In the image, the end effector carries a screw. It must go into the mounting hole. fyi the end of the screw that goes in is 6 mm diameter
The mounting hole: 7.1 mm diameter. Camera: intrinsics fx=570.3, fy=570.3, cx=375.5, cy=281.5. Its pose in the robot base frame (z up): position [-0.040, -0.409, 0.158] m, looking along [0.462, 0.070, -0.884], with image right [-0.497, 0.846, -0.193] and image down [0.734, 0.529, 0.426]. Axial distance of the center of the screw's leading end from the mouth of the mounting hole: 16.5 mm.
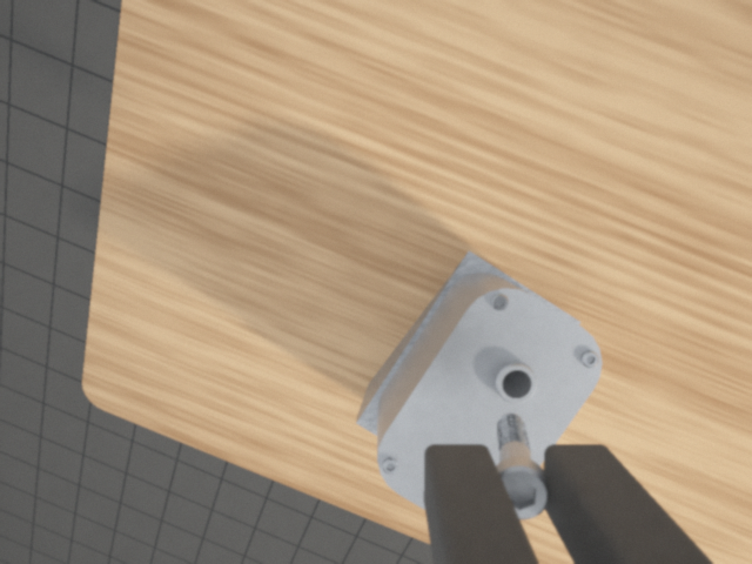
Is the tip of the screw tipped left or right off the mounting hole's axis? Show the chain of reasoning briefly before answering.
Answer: Tip at (510, 425)
20 mm back along its center line: (516, 469)
If it were straight, that would be at (537, 469)
The difference has a component of 20.1 px left
At about 5.67 px/mm, that's 20.1 / 5.67 = 3.5 mm
Its tail end leans asin(3.5 / 20) = 10° that way, so its tip points right
Answer: Right

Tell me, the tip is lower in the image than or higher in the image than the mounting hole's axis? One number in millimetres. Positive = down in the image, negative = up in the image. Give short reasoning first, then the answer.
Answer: Tip at (510, 425), mounting hole at (516, 384)
Gap along the axis ≈ 16.5 mm
Pushed straight in, it lands at (494, 399)
Its miss has a component of 15.3 px down in the image
Scale that way ≈ 4.04 px/mm
Offset = 15.3 / 4.04 = 3.8 mm
Answer: 3.8

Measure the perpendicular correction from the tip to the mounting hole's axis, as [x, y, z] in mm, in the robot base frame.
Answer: [-5.6, 2.3, -2.1]

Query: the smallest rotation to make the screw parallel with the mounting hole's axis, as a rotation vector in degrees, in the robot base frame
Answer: [-8, -6, -3]

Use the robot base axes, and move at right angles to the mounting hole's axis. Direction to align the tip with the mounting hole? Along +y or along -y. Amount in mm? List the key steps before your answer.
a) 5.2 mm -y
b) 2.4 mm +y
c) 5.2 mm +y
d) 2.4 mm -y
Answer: Move right ≈ 5.2 mm, along [-0.50, 0.85, -0.19]
Move down in the image ≈ -3.8 mm, along [0.79, 0.53, 0.31]
y: 5.2 × 0.85 + -3.8 × 0.53 = 2.4 mm
Answer: b

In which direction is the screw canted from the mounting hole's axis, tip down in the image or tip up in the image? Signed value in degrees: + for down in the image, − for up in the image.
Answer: 0

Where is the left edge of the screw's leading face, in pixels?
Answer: (496, 424)

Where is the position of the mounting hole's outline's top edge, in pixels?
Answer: (517, 369)

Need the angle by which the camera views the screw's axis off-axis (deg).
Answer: 22

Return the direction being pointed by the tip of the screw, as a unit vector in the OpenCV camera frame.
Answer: [0.18, -0.14, 0.97]

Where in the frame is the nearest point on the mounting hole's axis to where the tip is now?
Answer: (536, 408)
